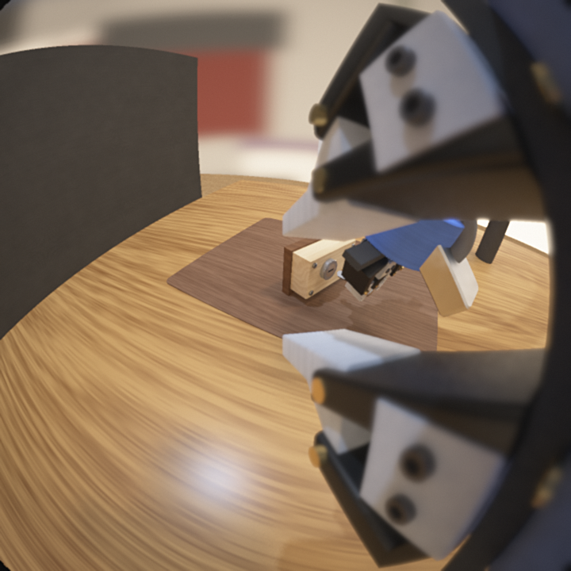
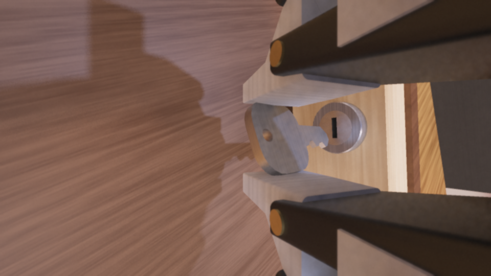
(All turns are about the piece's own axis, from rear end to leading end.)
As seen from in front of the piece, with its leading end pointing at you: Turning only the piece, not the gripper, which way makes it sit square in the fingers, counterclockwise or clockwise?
Counterclockwise
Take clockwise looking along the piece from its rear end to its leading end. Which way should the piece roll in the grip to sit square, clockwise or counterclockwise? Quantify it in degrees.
22° clockwise
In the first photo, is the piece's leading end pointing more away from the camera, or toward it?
Away
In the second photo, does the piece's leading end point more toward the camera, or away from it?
Away
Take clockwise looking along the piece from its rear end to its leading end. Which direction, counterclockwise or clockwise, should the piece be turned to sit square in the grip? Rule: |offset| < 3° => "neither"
Clockwise
